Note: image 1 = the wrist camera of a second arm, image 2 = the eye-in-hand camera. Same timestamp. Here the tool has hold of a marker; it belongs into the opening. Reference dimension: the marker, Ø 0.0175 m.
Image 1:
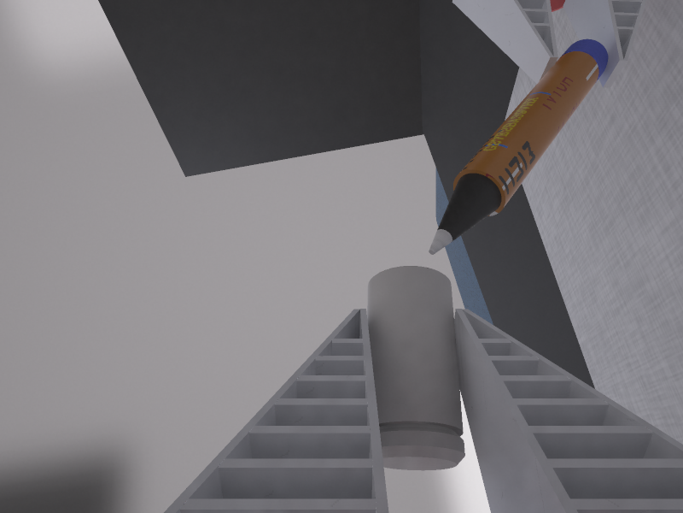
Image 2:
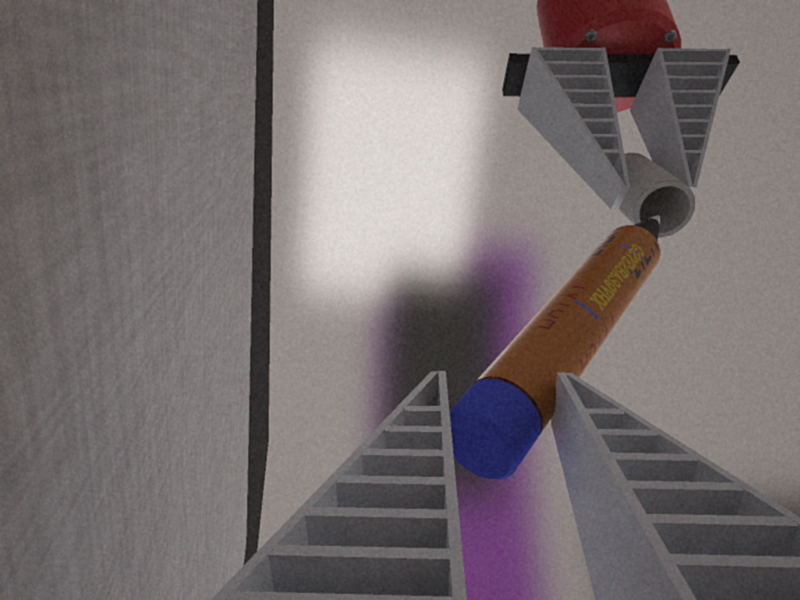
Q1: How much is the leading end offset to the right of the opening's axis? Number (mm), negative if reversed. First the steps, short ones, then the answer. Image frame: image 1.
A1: Leading end at (431, 252), opening at (409, 286)
Gap along the axis ≈ 10.7 mm
Pushed straight in, it lands at (433, 285)
Its miss has a component of 24.4 px to the right
Scale that way ≈ 3.73 px/mm
Offset = 24.4 / 3.73 = 6.5 mm
So: 6.5
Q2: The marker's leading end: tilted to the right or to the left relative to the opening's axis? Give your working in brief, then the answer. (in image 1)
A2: Leading end at (431, 252)
50 mm back along its center line: (506, 159)
If it were straight, that would be at (423, 126)
The difference has a component of 81.9 px to the right
At about 3.07 px/mm, that's 81.9 / 3.07 = 26.7 mm
Its rear end leans asin(26.7 / 50) = 32° that way, so its leading end points to the left
So: left
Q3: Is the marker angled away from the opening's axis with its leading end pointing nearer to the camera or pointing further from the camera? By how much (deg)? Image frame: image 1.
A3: 13° nearer
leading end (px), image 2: (657, 217)
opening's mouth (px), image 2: (664, 210)
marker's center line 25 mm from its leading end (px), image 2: (635, 245)
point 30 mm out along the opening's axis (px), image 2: (699, 239)
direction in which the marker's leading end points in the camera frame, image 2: [0.59, -0.46, 0.67]
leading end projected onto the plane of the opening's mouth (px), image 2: (647, 208)
